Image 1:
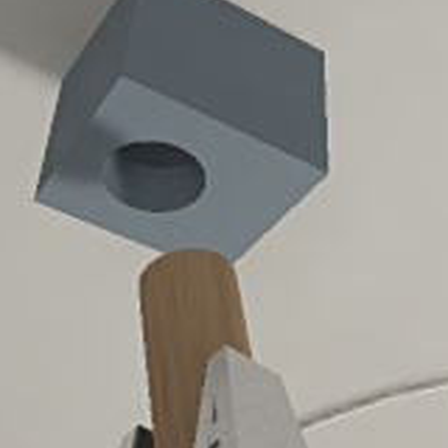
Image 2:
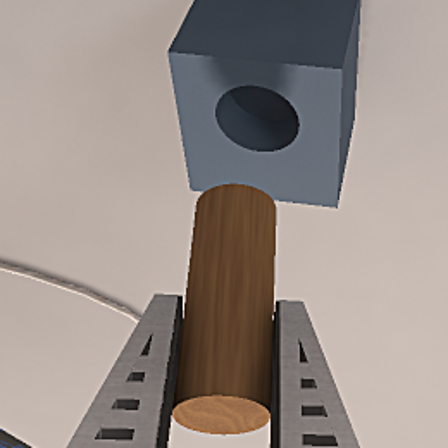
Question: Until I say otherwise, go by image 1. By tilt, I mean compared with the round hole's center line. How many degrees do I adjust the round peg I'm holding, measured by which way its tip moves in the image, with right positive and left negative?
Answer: 9°
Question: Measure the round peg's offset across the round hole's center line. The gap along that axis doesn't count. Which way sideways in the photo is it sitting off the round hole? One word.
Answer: right
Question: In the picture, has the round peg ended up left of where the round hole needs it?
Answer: No
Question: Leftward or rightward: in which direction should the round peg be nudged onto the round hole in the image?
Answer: Leftward
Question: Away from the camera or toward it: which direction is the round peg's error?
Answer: Away from the camera.
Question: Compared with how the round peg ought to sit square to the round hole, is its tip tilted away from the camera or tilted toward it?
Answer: Away from the camera
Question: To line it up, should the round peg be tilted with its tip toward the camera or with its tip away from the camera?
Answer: Tilt it 7° with its tip toward the camera.
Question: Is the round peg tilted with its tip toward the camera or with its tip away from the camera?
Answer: It's tilted 7° with its tip away from the camera.
